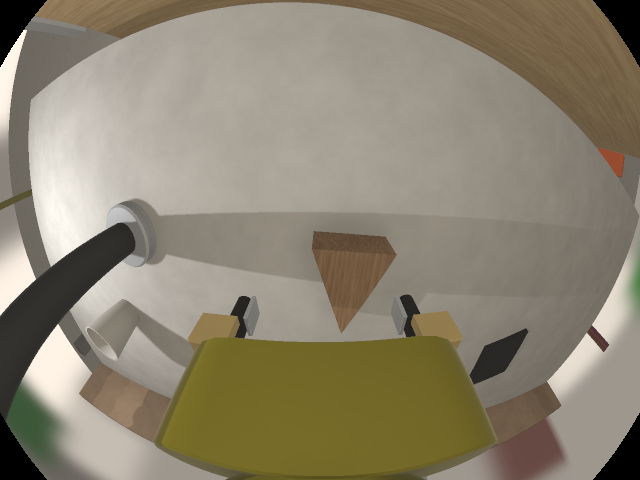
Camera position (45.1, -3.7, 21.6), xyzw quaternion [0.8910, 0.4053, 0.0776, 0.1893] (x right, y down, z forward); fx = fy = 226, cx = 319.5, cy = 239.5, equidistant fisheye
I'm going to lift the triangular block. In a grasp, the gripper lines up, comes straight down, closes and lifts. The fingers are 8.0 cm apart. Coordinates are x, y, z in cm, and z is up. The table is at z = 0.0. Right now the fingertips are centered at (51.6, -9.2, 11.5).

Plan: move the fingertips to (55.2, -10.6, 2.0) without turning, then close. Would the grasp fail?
Yes.
